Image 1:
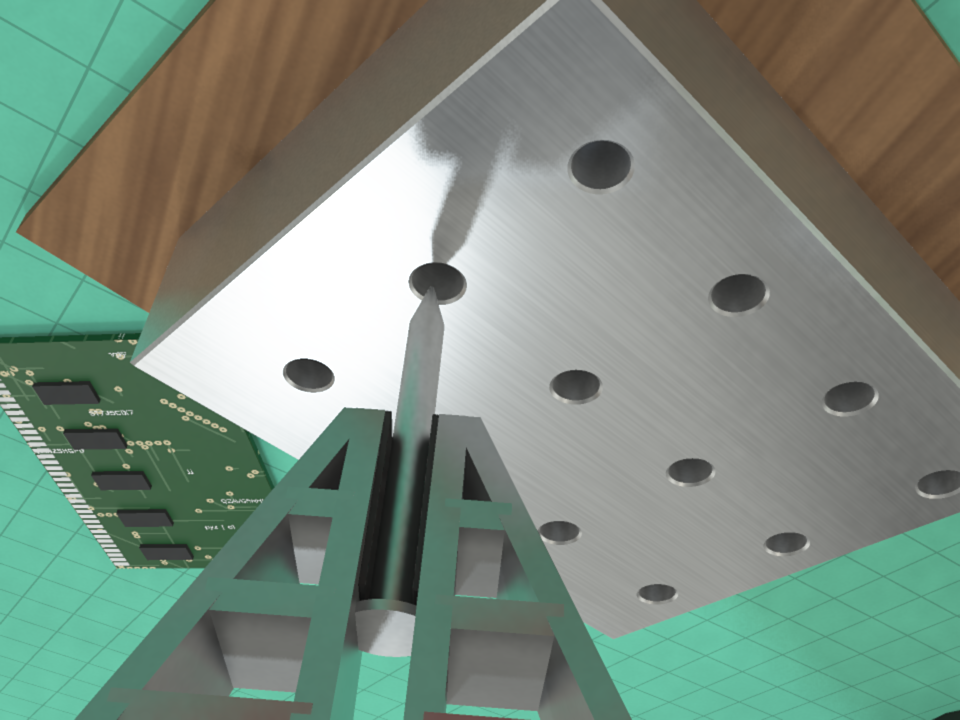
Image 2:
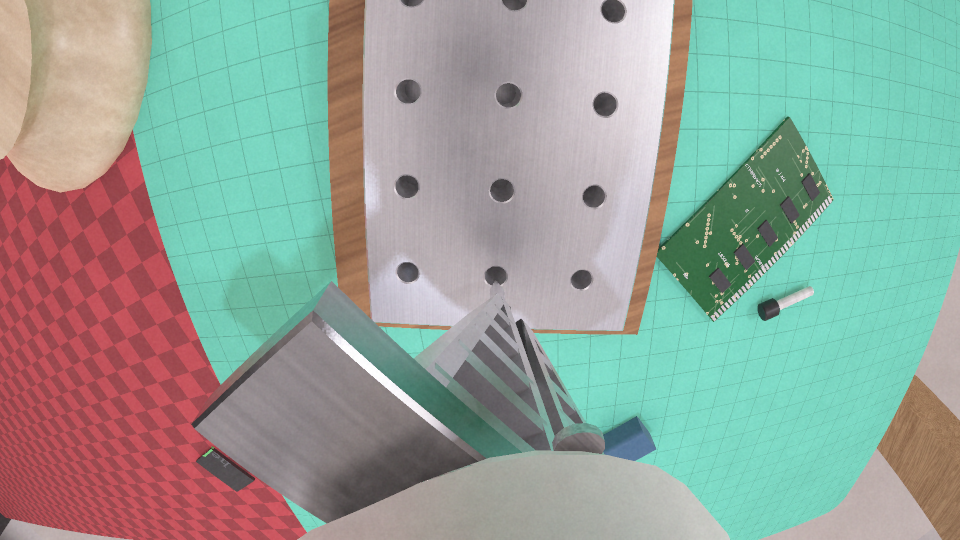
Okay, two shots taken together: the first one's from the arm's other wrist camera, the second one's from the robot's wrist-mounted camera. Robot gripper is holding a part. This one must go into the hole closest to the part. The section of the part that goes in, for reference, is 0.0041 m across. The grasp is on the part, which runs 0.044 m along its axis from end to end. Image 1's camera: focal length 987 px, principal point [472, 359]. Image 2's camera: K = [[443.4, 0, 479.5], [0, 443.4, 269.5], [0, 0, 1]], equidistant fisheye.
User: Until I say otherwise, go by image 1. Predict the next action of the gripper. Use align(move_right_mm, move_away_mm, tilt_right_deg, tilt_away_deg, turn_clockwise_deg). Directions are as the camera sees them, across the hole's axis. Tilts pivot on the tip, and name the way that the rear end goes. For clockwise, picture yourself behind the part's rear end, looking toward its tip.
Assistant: align(0.6, 0.5, 0, 0, 0)
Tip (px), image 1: [431, 288]
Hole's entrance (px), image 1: [437, 284]
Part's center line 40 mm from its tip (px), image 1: [393, 589]
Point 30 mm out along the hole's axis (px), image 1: [412, 490]
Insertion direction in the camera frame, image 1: [0.06, -0.74, 0.67]
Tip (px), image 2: [495, 281]
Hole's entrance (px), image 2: [495, 276]
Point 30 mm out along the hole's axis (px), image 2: [501, 334]
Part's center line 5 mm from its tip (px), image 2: [496, 289]
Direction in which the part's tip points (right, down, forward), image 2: [-0.01, -0.43, 0.90]
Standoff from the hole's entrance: 1.4 mm
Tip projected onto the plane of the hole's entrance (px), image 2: [495, 279]
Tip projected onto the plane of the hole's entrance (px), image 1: [432, 280]
